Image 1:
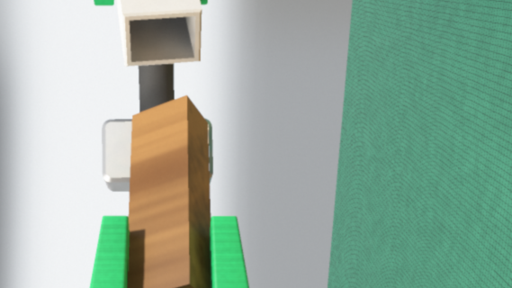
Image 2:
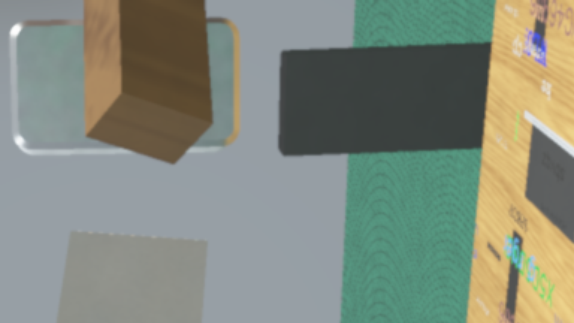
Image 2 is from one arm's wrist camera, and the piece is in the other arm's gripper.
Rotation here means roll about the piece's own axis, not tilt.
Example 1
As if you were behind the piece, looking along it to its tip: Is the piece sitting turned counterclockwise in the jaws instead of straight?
yes
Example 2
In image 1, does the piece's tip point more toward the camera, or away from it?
away
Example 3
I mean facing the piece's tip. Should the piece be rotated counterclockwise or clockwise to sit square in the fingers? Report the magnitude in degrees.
28.8 degrees counterclockwise
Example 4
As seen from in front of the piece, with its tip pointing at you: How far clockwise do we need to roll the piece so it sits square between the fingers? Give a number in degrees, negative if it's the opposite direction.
-28.8
